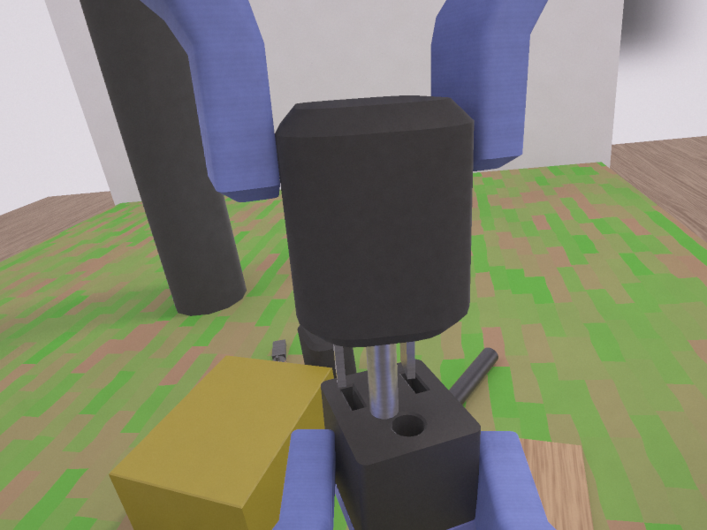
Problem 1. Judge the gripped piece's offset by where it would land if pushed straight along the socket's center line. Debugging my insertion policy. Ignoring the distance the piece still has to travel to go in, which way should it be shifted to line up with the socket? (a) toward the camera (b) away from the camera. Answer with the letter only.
b

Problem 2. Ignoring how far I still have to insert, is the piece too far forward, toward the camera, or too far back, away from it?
It's too far forward.

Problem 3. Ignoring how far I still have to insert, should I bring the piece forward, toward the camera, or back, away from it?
I should bring it back.

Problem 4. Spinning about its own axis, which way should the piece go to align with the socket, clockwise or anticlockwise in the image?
It should go anticlockwise.

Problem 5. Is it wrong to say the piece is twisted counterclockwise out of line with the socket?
Yes

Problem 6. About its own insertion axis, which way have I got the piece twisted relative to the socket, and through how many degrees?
Clockwise, through 13 degrees.

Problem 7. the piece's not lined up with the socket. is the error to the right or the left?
to the left
